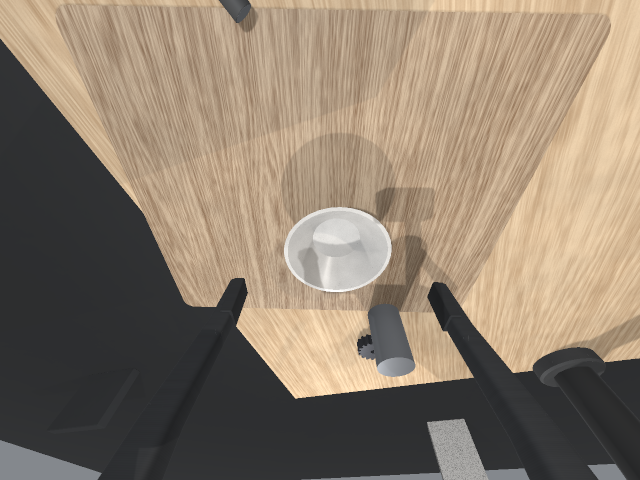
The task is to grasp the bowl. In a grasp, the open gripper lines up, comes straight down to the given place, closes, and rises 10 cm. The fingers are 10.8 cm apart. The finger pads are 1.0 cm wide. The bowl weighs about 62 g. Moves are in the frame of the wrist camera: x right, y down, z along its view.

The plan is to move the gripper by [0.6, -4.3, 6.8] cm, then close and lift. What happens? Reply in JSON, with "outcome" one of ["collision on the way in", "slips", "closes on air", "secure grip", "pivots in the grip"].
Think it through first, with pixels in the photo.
Open fingertips: [277, 221] and [401, 224]
Their height above the table: 3.7 cm
Way in: clear.
Between the pads: nothing. They close 0.5 cm short of it.
Answer: {"outcome": "closes on air"}
